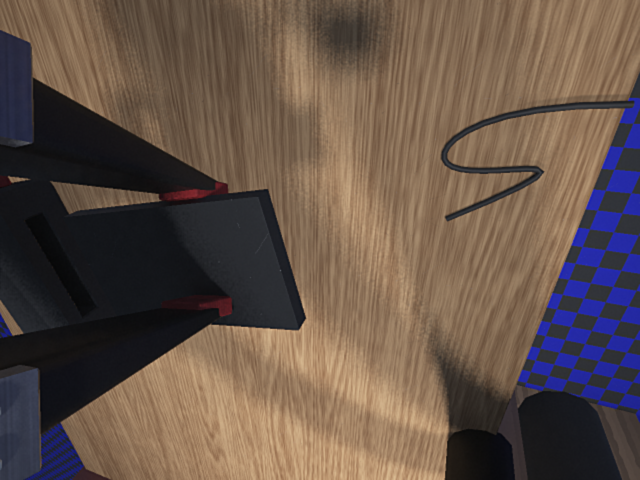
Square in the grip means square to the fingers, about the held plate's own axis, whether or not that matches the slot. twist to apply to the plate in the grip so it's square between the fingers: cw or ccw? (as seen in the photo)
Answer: cw
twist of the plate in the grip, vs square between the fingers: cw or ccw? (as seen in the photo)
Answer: ccw
